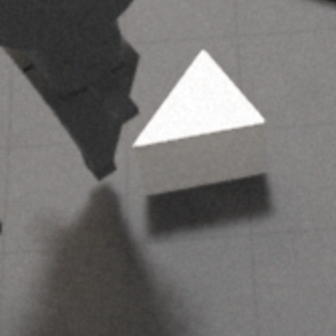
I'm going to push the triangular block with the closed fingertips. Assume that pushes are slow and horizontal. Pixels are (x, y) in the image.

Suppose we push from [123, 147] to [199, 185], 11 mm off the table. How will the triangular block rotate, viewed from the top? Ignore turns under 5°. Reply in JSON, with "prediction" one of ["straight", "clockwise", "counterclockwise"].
{"prediction": "counterclockwise"}

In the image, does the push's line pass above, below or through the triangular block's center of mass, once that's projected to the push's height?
Below it

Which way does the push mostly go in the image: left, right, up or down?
right
